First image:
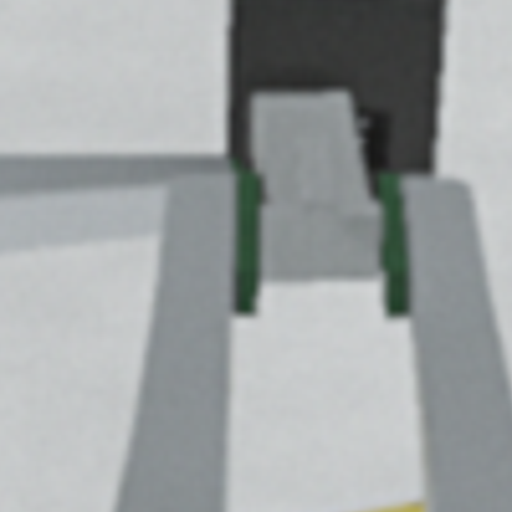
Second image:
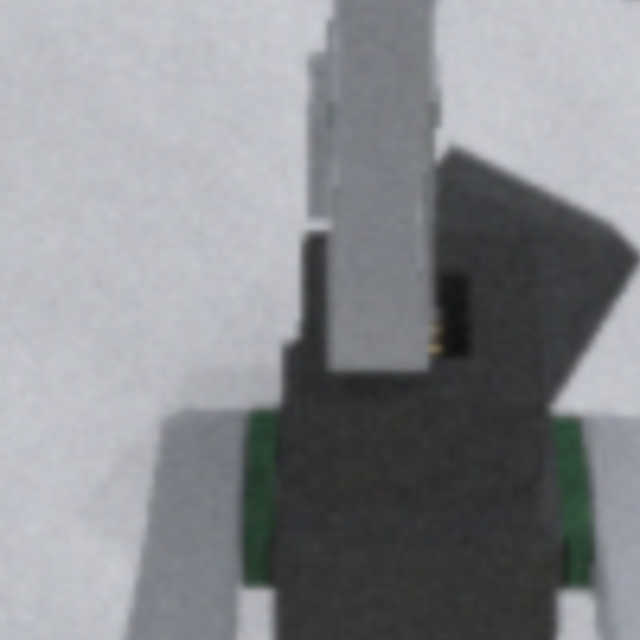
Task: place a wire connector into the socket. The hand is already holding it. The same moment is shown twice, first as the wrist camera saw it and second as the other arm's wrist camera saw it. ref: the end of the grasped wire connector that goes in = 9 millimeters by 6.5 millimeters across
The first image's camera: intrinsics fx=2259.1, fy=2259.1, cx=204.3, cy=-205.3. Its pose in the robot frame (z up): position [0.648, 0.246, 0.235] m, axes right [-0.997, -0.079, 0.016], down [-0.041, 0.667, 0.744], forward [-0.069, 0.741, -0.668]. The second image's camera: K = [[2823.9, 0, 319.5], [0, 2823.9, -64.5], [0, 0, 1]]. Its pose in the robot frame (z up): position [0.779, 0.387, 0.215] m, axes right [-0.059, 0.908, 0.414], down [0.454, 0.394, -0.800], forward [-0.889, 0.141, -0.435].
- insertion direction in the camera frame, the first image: [0.00, -0.41, 0.91]

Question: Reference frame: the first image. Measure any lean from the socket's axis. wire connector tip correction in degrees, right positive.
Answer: 3

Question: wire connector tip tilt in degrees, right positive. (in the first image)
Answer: -3
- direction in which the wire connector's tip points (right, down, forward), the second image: [0.00, 0.89, 0.45]
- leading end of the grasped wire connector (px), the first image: [300, 121]

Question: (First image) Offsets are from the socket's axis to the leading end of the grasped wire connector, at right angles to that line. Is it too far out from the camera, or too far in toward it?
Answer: Too far in toward the camera, 3.4 mm.

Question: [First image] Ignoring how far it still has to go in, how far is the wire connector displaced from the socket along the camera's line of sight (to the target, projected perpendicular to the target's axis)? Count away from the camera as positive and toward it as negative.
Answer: -3.4 mm

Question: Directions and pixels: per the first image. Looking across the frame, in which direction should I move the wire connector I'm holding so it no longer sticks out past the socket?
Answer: To the right.

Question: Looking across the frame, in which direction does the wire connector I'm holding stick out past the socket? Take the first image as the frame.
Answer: To the left.
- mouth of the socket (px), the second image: [420, 312]

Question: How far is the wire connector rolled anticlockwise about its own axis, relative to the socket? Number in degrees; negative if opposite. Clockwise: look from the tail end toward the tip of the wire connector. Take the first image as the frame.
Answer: 2
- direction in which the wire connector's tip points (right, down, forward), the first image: [-0.05, -0.40, 0.91]
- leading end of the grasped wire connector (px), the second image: [378, 333]
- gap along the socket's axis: 1.4 mm
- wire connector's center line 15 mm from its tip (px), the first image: [314, 210]
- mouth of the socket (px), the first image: [341, 139]
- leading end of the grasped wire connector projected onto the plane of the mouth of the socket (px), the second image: [377, 350]
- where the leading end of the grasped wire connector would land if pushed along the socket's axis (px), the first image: [299, 113]
